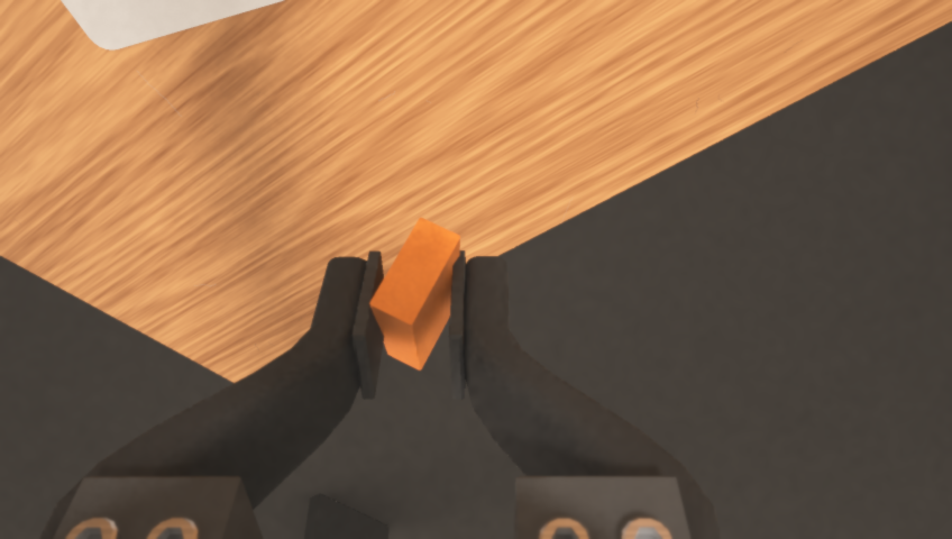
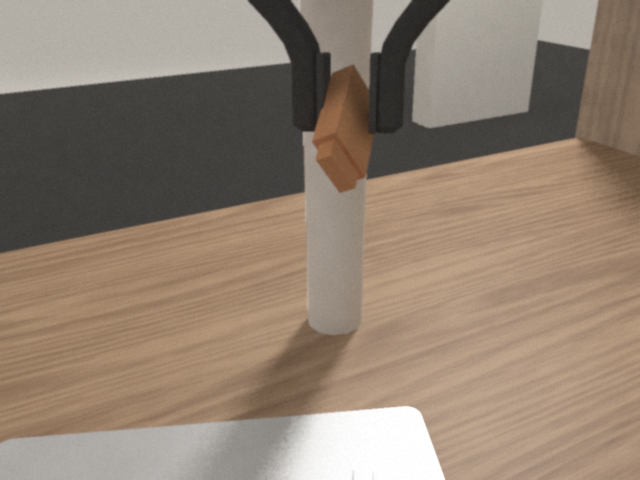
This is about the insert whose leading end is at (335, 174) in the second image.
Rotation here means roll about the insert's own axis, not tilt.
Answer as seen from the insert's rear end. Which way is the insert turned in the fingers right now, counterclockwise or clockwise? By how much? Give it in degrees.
26° clockwise

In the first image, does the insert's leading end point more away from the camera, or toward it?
away

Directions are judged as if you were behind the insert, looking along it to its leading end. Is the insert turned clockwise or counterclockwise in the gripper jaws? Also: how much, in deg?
26° clockwise
